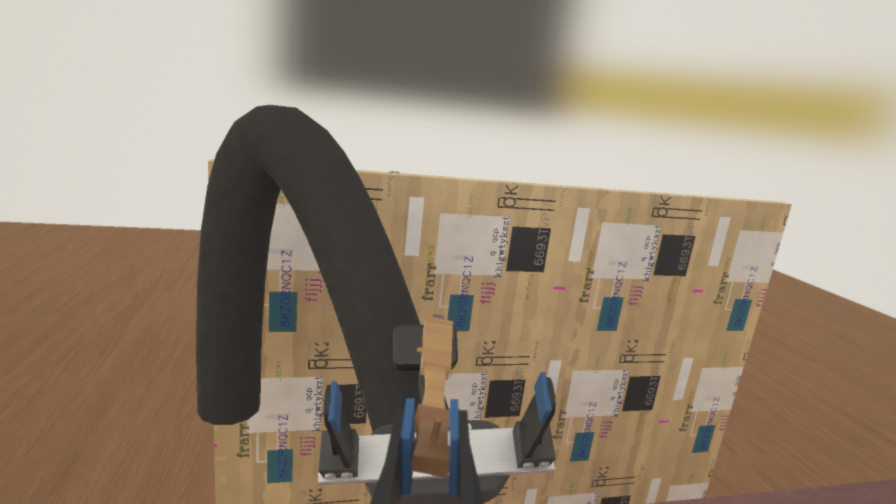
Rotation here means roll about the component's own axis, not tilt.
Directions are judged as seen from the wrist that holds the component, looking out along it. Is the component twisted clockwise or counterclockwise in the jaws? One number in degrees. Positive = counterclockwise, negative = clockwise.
-12.7
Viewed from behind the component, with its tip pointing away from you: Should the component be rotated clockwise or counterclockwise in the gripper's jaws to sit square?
Counterclockwise
